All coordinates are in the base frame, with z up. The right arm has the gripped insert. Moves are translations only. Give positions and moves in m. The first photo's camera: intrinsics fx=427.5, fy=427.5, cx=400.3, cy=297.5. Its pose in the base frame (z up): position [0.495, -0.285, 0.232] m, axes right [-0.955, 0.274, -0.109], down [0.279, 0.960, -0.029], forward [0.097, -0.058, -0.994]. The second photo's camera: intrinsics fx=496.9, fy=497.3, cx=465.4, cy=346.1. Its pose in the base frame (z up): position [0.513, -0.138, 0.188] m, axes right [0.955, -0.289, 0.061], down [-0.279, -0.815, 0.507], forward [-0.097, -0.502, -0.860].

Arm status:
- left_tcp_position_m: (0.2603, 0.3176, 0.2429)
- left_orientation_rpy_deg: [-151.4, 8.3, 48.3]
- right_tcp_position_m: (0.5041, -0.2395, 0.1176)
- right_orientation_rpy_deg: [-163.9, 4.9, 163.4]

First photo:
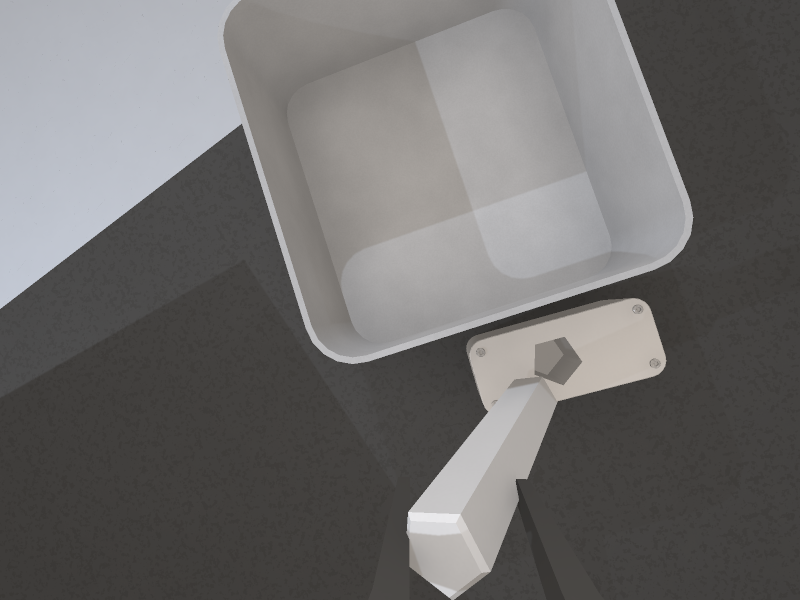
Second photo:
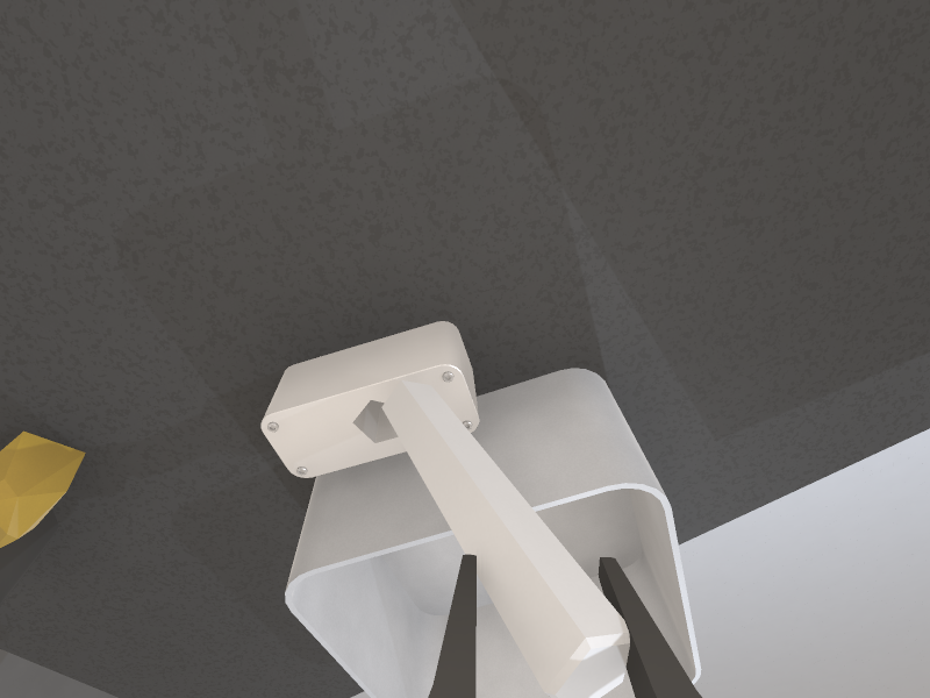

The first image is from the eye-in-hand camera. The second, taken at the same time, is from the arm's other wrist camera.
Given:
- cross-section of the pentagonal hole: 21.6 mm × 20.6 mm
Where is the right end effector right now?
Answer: (0.5041, -0.2395, 0.1176)
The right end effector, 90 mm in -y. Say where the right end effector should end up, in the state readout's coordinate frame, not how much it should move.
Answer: (0.5041, -0.3295, 0.1176)
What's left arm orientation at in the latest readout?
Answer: [-151.4, 8.3, 48.3]
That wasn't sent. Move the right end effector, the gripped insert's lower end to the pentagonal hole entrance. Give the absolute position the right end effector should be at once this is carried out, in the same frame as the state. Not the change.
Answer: (0.4891, -0.2502, 0.1105)
